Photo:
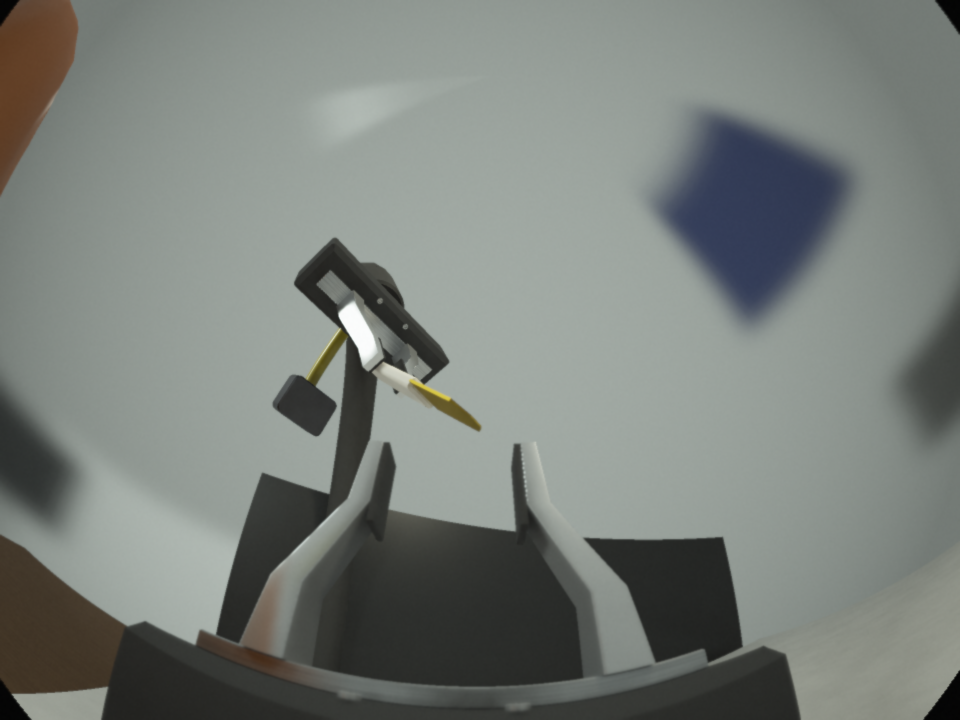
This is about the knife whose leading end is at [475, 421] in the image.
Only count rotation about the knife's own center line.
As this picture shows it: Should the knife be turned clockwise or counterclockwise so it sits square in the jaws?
Counterclockwise
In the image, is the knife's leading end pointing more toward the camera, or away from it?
Toward
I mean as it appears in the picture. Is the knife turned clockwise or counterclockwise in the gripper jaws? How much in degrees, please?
Clockwise, 4°
